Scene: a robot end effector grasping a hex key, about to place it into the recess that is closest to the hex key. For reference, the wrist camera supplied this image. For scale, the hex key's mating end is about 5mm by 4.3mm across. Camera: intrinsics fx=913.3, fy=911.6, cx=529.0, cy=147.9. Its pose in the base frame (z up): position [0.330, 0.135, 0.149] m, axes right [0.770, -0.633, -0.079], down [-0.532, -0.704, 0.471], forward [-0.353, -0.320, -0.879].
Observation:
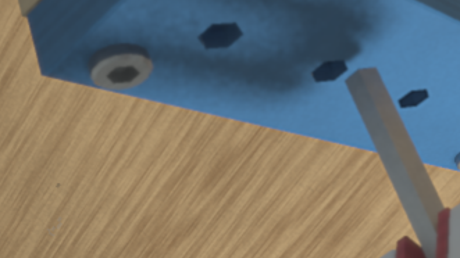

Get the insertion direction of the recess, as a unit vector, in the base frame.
[0.00, 0.72, -0.69]
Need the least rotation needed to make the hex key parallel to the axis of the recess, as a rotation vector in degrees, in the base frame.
[-1, -2, -2]
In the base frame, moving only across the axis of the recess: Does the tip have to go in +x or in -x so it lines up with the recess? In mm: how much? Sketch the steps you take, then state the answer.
Move right ≈ -3.5 mm, along [0.85, -0.37, -0.38]
Move away from the camera ≈ 2.4 mm, along [-0.53, -0.59, -0.61]
x: -3.5 × 0.85 + 2.4 × -0.53 = -4.2 mm
So: -x, 4.2 mm
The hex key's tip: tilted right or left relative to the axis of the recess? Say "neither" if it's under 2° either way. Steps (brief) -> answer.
Tip at (361, 77)
20 mm back along its center line: (424, 209)
If it were straight, that would be at (417, 212)
The difference has a component of 7.7 px right
At about 8.53 px/mm, that's 7.7 / 8.53 = 0.9 mm
Its rear end leans asin(0.9 / 20) = 3° that way, so its tip points left
So: Left
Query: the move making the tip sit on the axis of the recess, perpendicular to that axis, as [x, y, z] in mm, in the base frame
[-4.2, -0.1, -0.1]
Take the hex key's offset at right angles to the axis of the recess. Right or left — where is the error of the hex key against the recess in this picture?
Right
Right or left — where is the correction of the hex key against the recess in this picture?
Left
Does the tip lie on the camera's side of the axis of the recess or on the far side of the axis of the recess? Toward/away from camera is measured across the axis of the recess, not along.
Camera's side
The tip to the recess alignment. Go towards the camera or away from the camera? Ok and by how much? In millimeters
Away, 2.4 mm
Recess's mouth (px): (329, 71)
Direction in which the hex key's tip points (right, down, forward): [-0.44, -0.81, 0.38]
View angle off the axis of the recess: 58°
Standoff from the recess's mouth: 3.9 mm
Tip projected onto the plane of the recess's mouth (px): (351, 52)
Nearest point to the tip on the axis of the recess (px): (339, 95)
